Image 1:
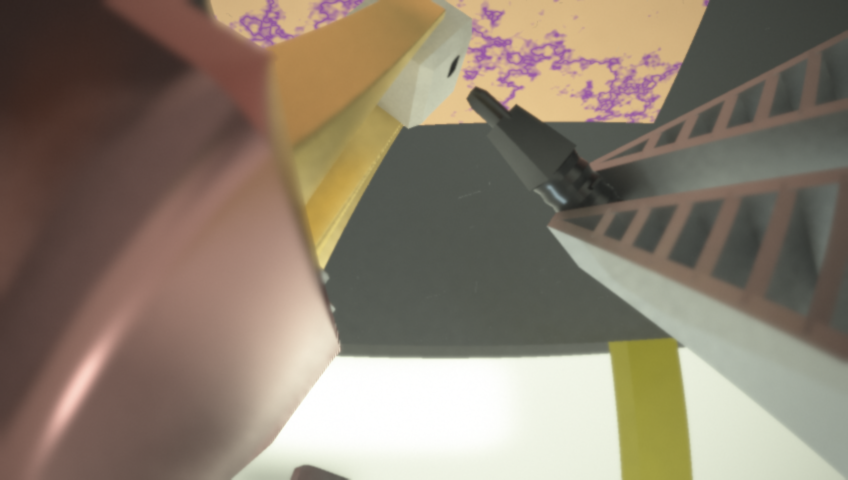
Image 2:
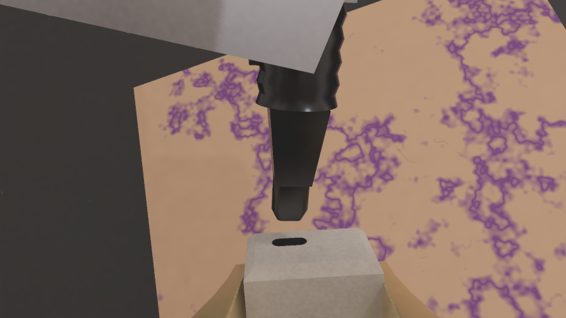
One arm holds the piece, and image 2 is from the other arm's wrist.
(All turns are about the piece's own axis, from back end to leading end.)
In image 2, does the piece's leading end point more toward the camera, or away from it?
Away
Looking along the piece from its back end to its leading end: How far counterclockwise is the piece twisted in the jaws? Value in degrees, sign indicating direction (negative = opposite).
4
